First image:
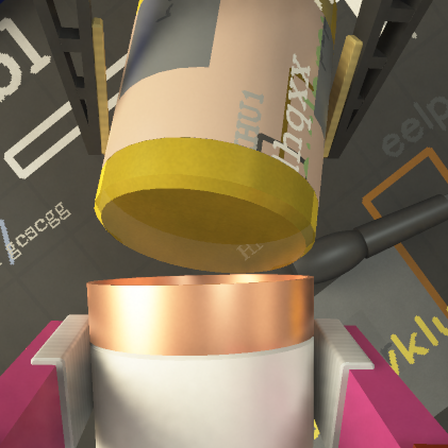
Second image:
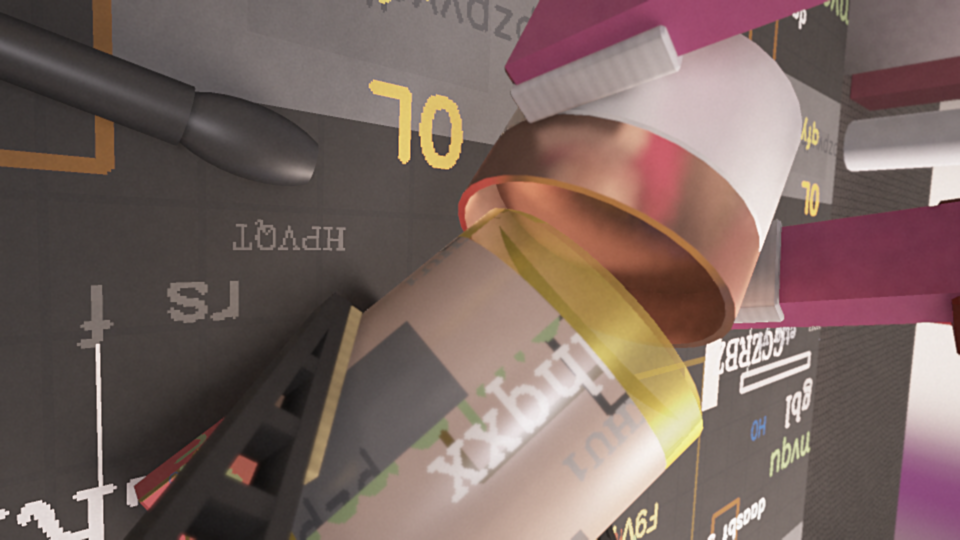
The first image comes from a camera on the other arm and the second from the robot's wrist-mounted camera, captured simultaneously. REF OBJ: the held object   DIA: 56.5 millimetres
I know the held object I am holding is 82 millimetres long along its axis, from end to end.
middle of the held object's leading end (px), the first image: (202, 239)
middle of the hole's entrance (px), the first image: (200, 278)
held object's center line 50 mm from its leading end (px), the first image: (228, 76)
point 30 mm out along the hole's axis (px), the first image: (197, 167)
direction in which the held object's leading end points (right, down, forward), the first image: [-0.15, 0.96, -0.22]
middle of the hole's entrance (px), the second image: (582, 273)
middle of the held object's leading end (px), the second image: (587, 316)
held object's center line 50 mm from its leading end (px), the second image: (387, 496)
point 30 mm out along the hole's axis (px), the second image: (520, 398)
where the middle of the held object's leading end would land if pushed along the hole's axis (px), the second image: (608, 273)
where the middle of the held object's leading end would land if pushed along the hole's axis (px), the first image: (203, 279)

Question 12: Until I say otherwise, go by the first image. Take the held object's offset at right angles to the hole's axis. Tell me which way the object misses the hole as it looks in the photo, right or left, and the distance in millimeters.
Right, 1 millimeter

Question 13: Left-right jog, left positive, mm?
1 mm

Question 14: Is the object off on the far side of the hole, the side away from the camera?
No

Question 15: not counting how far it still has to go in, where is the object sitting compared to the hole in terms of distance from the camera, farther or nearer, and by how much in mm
nearer, 7 mm

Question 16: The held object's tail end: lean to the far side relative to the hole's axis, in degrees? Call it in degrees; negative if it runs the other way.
19.3
